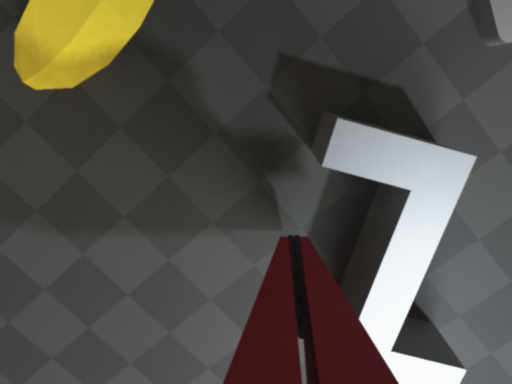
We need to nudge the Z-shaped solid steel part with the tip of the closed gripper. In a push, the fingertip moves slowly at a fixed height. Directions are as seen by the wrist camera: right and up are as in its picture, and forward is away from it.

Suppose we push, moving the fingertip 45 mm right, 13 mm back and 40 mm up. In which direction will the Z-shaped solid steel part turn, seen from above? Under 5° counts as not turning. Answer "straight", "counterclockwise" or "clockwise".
clockwise
